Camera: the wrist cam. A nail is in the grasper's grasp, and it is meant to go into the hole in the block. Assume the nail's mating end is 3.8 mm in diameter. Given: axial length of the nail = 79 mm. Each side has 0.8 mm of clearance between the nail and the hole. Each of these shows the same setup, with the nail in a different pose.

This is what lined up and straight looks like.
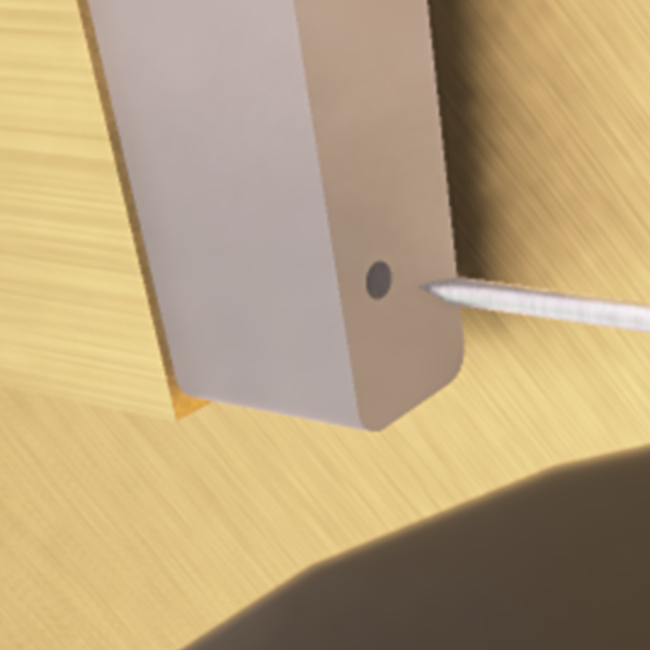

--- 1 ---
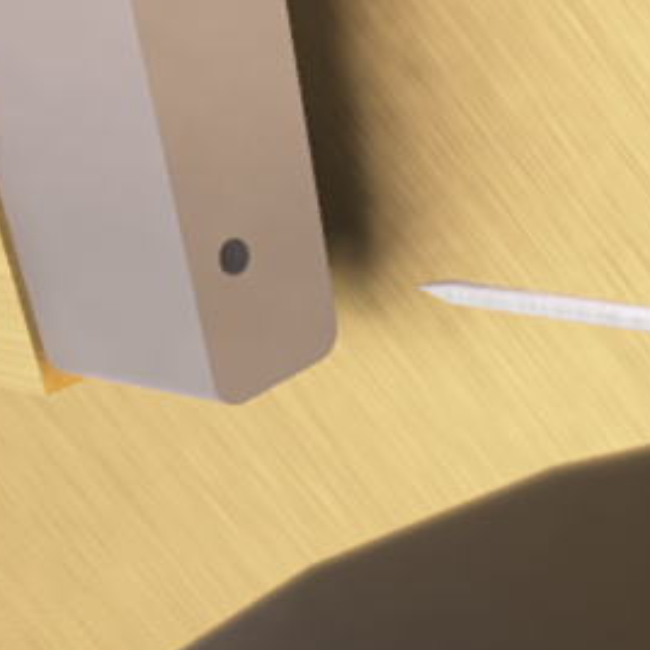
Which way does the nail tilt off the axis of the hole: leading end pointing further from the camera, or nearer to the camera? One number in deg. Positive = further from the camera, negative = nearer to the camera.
0
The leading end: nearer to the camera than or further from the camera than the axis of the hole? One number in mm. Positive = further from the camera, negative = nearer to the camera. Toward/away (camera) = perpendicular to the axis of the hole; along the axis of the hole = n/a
3
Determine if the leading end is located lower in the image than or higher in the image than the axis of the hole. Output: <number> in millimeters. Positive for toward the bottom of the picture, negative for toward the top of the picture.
0
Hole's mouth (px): [234, 257]
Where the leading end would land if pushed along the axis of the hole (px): [250, 262]

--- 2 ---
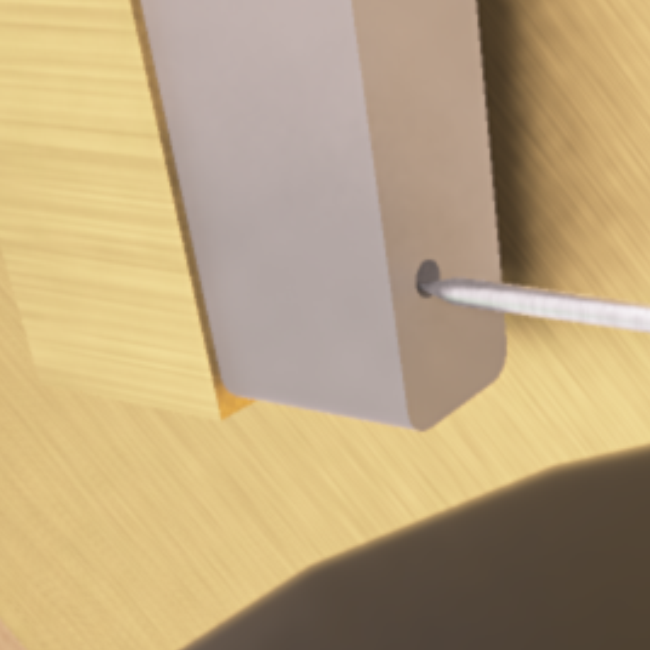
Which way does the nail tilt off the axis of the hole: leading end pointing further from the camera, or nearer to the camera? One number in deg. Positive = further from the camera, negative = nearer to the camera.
0
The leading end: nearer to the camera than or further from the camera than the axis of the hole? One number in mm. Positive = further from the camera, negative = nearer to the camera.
-2
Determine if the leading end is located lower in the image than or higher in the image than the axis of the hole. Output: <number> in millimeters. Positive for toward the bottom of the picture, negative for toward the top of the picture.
1
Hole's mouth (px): [428, 278]
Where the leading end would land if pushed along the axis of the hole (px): [419, 285]

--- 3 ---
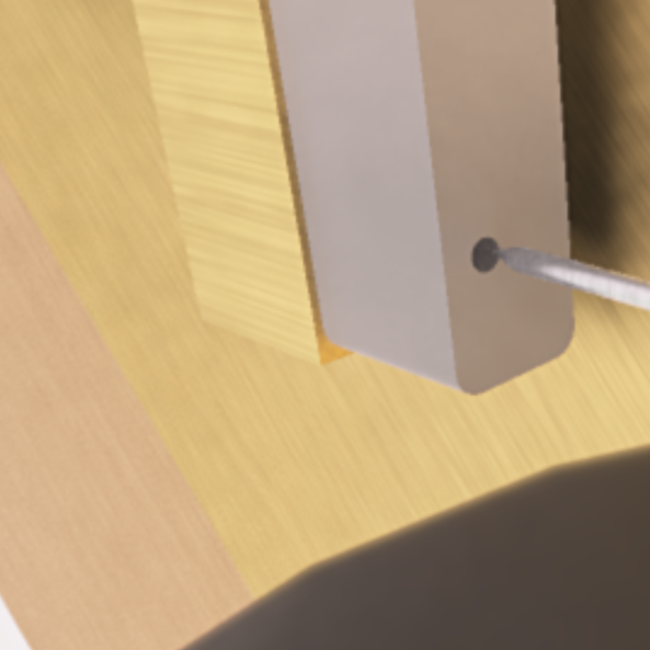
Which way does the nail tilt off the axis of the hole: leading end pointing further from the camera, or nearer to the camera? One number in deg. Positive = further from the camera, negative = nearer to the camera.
2
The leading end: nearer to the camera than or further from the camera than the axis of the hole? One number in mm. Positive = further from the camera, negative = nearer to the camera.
1
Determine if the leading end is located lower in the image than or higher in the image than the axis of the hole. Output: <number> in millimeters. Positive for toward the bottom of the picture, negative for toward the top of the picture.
-1
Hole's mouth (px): [485, 255]
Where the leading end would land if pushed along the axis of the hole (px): [493, 251]
